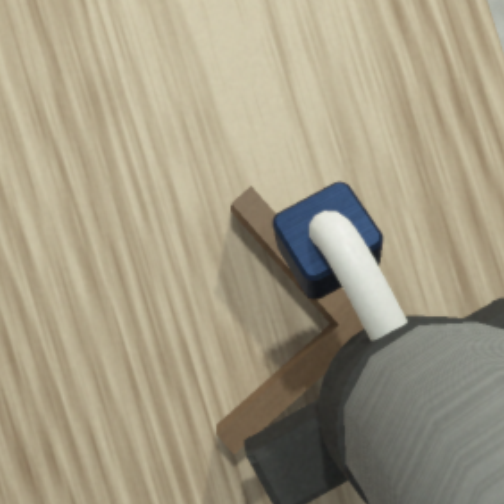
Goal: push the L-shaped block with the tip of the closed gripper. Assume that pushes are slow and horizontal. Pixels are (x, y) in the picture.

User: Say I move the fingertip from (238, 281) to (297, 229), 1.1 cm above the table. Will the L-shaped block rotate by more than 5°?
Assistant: Yes.
